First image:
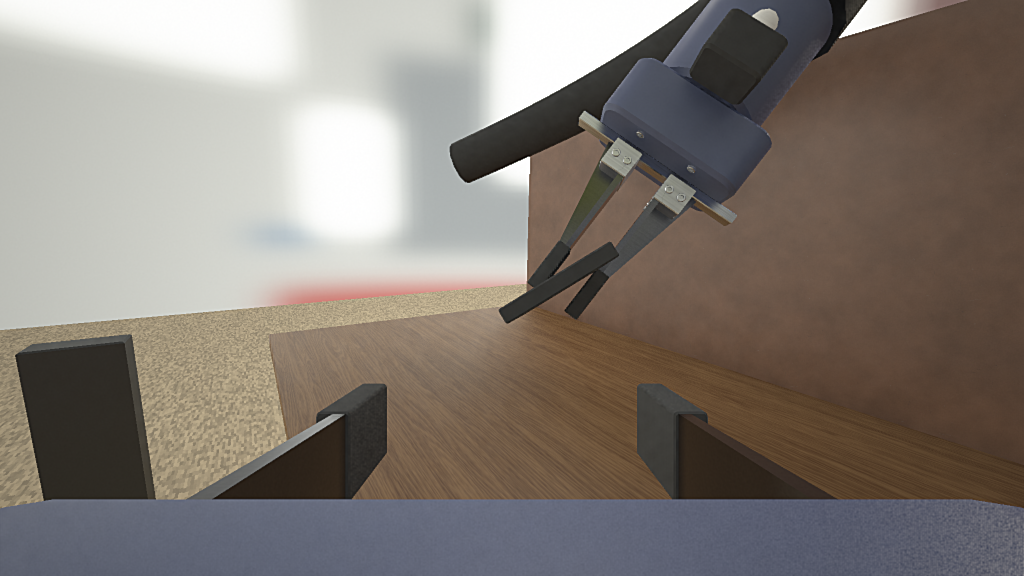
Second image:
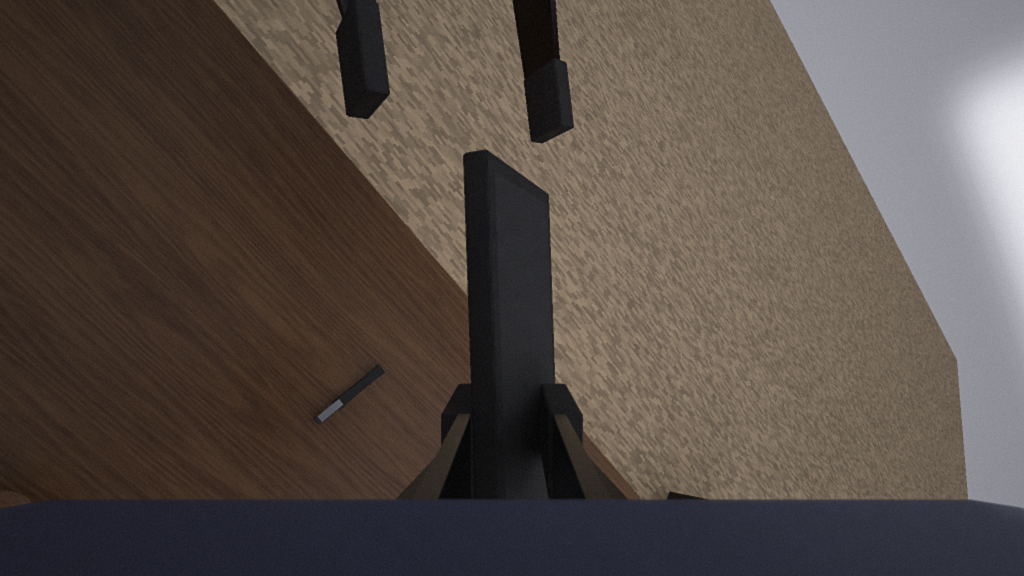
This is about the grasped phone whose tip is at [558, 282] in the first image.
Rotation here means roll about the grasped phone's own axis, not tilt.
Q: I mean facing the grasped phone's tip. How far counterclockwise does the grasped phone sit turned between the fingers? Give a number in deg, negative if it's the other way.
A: -21
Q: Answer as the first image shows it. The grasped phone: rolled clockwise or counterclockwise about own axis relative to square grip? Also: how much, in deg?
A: 21° clockwise
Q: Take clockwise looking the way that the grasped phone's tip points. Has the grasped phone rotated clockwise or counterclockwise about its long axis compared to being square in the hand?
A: counterclockwise
